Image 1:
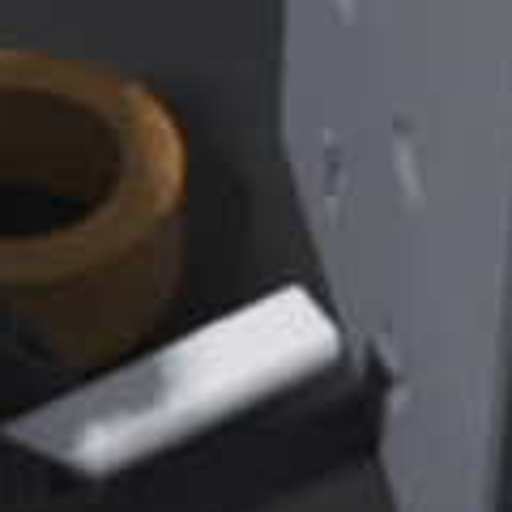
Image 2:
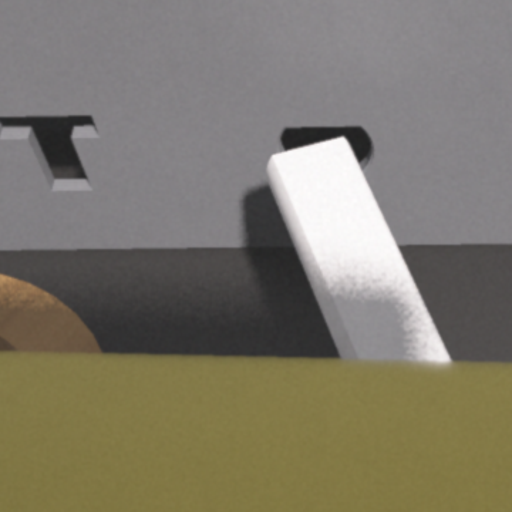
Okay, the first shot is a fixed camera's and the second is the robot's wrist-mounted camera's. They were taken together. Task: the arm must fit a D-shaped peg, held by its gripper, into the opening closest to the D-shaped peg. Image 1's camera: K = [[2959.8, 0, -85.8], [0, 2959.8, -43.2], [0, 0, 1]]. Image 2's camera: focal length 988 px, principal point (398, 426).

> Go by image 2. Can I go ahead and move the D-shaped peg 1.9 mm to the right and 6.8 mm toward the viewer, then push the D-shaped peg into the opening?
No. That move goes the wrong way. Tilt the D-shaped peg's tail end 22° to the left, pivoting on its tip. Roll it 3° anticlockwise, as seen from its tail end. Move the D-shaped peg 1.9 mm to the right and 6.8 mm away from the viewer. Then guide it straight in.

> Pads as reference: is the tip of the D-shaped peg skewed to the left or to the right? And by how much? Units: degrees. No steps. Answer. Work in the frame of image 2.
left, 21°
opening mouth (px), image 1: (392, 363)
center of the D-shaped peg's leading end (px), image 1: (316, 325)
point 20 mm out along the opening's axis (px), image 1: (229, 381)
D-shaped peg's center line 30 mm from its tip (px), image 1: (99, 430)
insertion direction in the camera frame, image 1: [0.99, -0.10, 0.06]
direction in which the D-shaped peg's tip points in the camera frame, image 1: [0.88, -0.37, 0.29]
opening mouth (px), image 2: (325, 150)
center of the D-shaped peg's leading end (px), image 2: (309, 164)
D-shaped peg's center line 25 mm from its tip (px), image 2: (385, 337)
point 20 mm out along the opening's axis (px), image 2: (317, 274)
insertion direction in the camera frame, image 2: [0.01, -0.86, 0.51]
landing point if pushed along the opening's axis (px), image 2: (313, 107)
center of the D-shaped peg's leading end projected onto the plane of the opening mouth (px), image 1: (394, 316)
